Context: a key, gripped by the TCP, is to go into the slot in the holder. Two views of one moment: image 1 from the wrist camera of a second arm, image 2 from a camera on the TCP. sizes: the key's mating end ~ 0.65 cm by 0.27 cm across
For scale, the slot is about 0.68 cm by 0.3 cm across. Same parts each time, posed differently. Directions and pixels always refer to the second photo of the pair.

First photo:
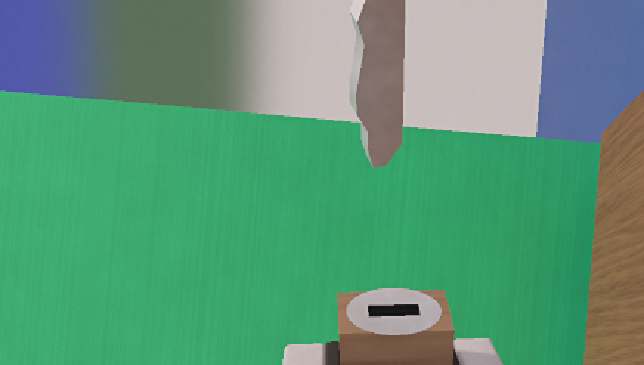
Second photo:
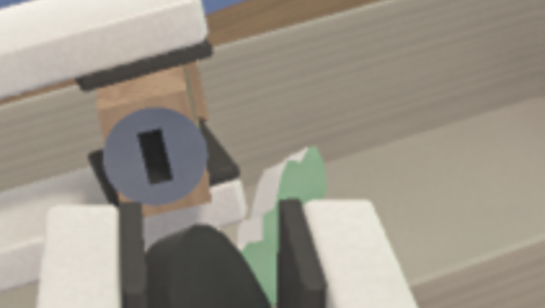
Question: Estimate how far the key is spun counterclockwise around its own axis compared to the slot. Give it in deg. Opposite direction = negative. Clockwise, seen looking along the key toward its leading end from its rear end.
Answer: 17.2
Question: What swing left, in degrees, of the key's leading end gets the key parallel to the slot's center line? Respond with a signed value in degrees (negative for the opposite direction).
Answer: 18.7
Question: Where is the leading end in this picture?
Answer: (308, 157)
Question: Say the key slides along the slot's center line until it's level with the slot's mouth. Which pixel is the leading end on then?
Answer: (293, 115)

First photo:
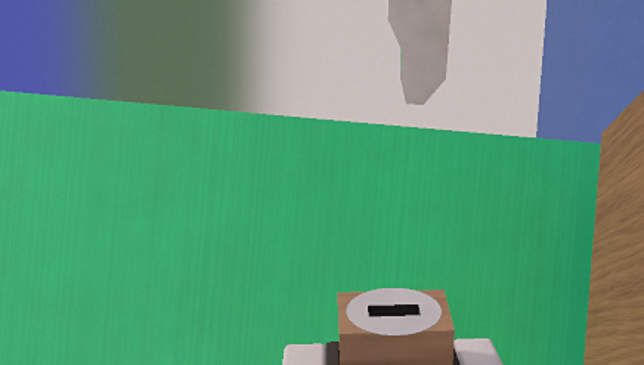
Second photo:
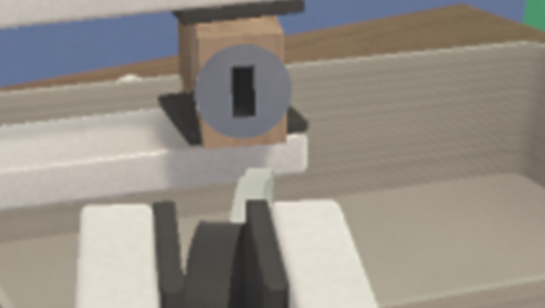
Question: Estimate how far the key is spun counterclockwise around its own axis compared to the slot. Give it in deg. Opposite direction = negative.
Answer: -2.9
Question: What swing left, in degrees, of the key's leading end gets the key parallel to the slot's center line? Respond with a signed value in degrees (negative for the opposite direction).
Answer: 10.7
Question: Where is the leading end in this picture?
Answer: (261, 176)
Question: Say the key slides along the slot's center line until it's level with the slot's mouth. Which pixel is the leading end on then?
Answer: (241, 107)

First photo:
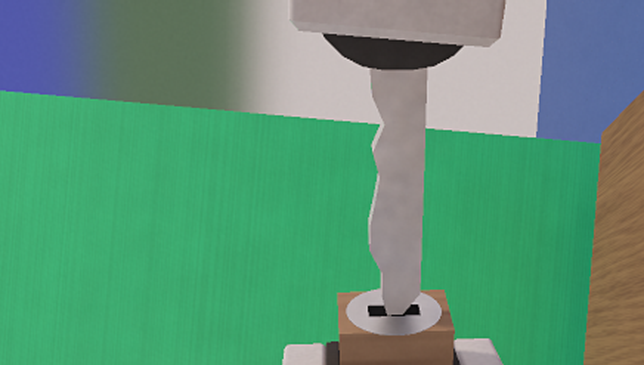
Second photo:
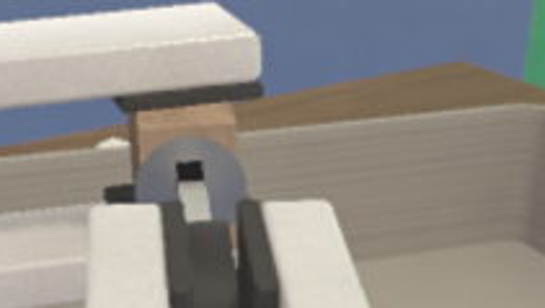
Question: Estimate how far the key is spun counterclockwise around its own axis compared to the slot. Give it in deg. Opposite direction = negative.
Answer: 0.0
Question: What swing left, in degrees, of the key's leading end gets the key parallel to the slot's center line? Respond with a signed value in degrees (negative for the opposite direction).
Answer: 0.0
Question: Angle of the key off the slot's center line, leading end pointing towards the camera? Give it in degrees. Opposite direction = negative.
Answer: 0.2
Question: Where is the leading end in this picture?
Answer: (190, 190)
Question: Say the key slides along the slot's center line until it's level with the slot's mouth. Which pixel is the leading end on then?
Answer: (190, 190)

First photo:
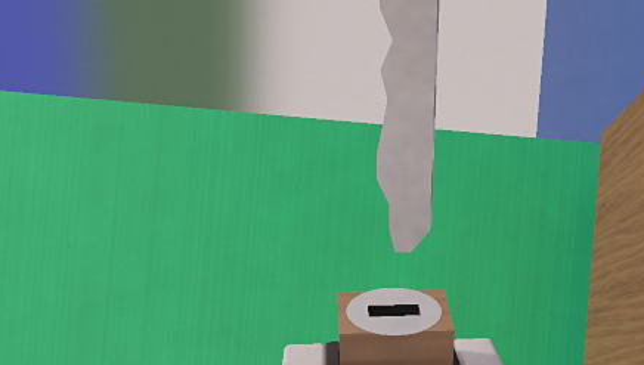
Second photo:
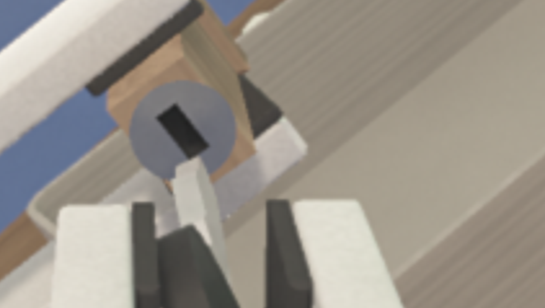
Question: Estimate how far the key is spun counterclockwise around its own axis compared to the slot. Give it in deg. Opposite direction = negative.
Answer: -11.5
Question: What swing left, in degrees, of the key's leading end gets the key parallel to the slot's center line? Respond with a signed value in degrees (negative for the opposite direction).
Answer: -0.2
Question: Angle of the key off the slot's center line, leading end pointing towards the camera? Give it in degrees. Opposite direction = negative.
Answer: -0.1
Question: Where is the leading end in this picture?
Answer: (191, 168)
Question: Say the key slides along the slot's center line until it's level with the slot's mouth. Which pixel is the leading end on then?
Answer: (188, 140)

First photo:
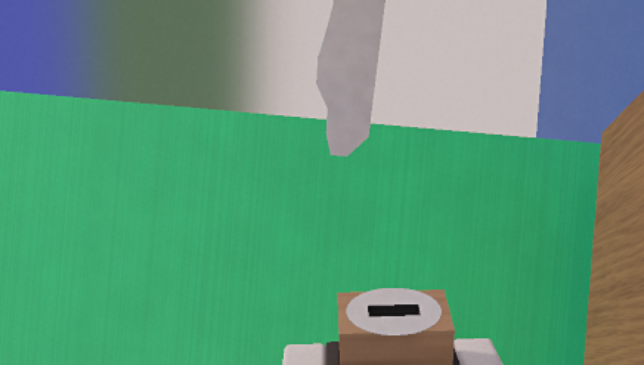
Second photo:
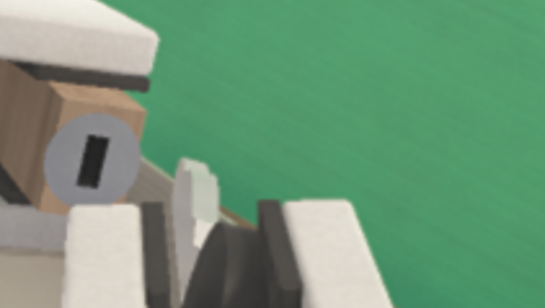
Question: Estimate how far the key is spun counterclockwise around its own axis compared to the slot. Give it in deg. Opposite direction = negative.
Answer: -1.3
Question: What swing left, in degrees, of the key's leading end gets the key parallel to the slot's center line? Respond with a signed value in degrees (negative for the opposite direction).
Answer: 18.1
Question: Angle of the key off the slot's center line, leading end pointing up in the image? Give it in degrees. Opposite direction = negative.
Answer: 1.1
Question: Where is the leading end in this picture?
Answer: (190, 168)
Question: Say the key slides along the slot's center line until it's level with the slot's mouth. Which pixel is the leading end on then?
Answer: (130, 115)

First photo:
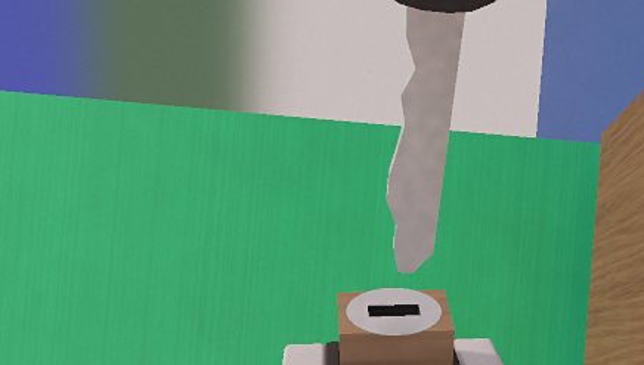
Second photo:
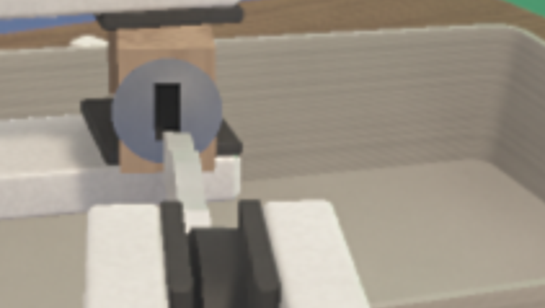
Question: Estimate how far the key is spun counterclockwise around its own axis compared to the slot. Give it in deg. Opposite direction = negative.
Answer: -3.4
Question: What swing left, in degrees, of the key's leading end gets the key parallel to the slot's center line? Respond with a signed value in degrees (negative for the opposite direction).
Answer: -1.5
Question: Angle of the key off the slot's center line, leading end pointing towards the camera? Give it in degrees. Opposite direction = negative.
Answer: 5.5
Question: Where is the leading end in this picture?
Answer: (176, 140)
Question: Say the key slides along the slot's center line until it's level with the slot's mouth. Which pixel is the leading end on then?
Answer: (174, 123)
